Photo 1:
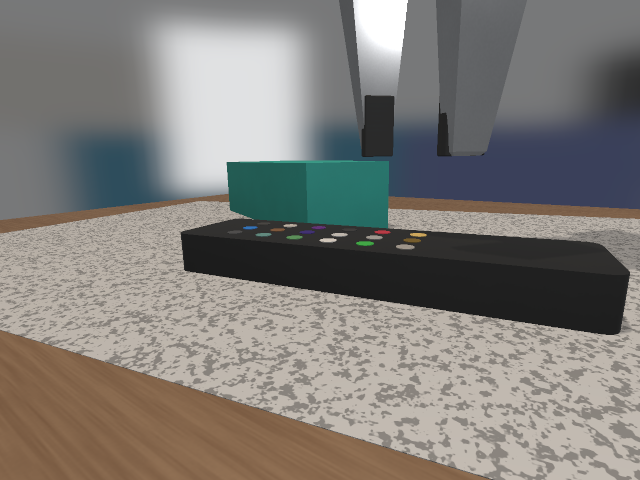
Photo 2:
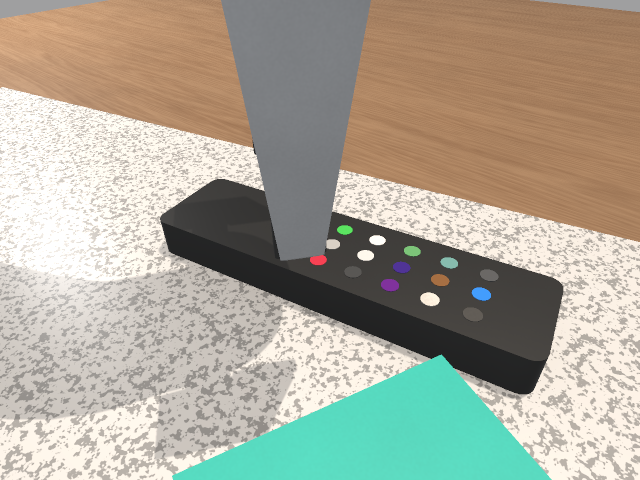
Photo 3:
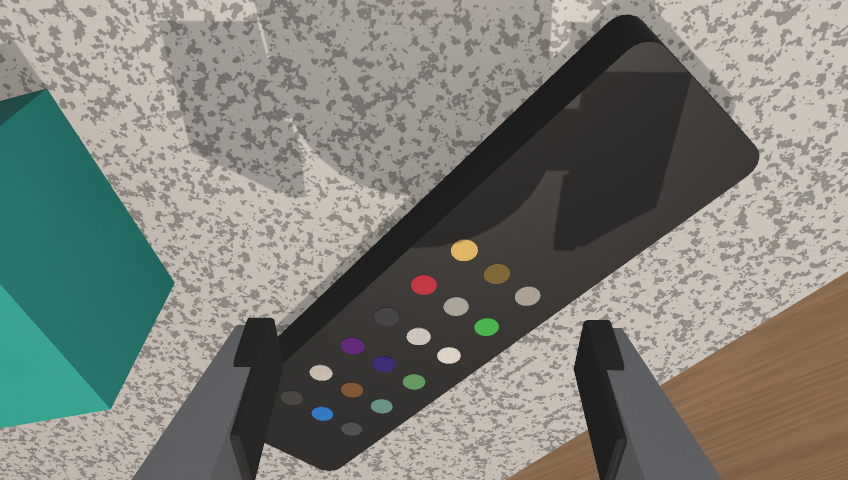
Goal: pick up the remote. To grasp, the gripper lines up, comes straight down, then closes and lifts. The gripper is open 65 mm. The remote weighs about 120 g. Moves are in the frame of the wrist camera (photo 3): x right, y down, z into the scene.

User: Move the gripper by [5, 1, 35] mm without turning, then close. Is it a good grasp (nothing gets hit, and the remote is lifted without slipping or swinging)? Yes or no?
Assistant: No

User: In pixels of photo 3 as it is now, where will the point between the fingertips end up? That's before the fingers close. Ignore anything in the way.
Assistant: [444, 326]

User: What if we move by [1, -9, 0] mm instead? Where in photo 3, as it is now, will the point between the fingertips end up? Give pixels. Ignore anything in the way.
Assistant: [433, 304]

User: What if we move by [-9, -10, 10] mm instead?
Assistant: [389, 295]

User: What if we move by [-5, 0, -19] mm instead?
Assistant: [400, 360]

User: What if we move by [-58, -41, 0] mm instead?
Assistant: [160, 157]
